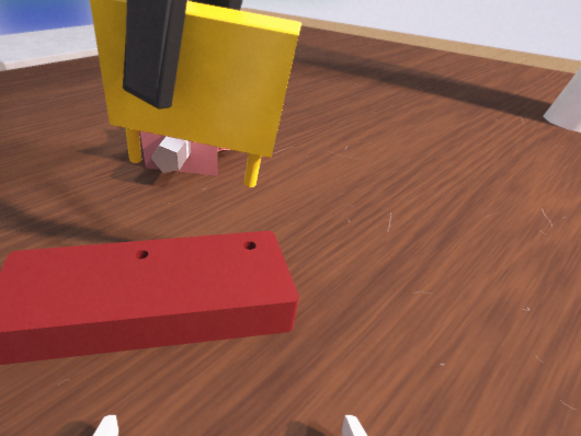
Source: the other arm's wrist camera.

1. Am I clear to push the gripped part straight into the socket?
No. Tilt the gripped part's upper end 4 degrees left and 9 degrees to the far side, pivoting on its leading end. Roll it 19 degrees counterclockwise, as seen from its upper end. Move the gripped part 10 mm to the near side. Then push it straight in.

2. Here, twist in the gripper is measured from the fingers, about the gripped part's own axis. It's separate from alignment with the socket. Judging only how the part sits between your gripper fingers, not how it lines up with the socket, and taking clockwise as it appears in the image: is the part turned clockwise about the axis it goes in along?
No

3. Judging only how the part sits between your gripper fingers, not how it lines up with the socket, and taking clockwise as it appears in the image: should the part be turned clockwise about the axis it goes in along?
Yes
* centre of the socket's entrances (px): (196, 249)
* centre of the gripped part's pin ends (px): (192, 172)
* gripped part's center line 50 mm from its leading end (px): (196, 9)
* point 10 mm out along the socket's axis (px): (195, 229)
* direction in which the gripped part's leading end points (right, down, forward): [-0.10, 0.64, 0.76]
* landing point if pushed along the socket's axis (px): (196, 234)
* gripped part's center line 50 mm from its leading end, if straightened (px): (181, 1)
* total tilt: 10 degrees
